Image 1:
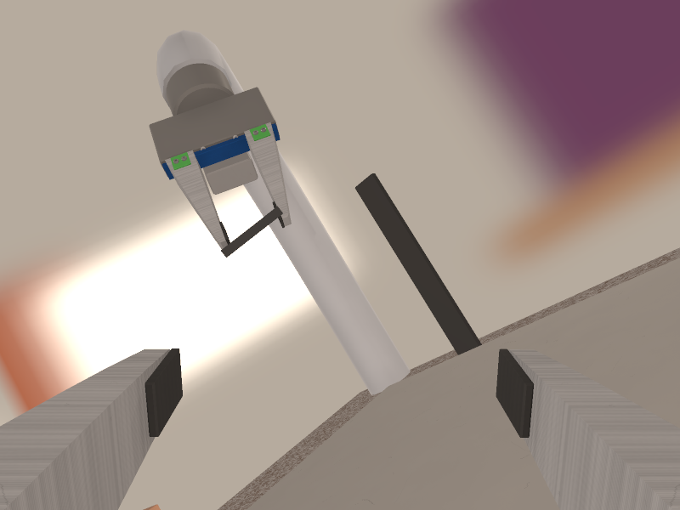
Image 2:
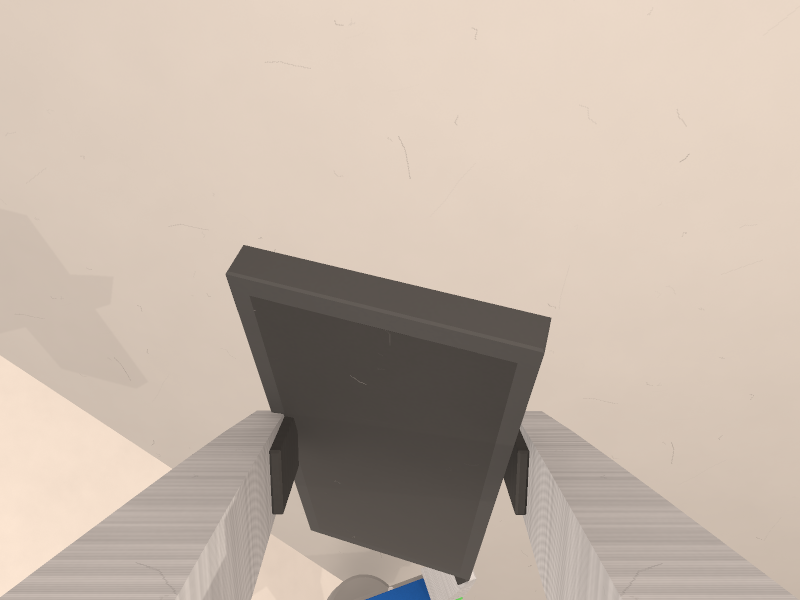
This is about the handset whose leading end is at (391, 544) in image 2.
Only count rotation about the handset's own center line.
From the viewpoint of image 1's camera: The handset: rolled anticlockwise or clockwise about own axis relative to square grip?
anticlockwise

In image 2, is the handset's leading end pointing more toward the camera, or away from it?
away

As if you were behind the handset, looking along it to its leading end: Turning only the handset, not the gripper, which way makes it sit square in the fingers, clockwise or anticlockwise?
anticlockwise

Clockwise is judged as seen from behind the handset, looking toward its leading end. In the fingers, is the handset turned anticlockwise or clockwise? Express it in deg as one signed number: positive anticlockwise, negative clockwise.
-17
